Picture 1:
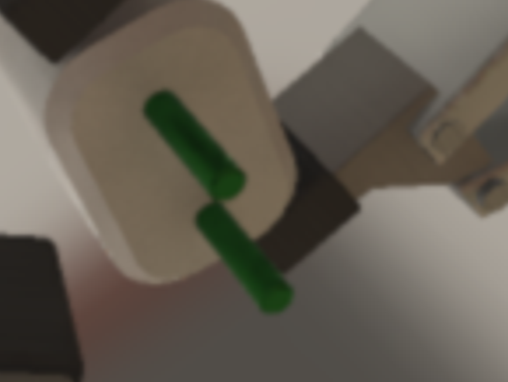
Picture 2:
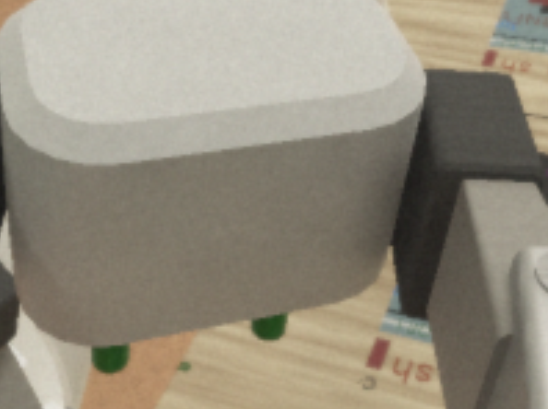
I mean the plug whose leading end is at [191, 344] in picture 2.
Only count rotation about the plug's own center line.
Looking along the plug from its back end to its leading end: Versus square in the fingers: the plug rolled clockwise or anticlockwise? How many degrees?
Anticlockwise, 16°
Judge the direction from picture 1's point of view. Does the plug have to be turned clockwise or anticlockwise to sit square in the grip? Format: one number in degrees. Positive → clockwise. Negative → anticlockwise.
-16
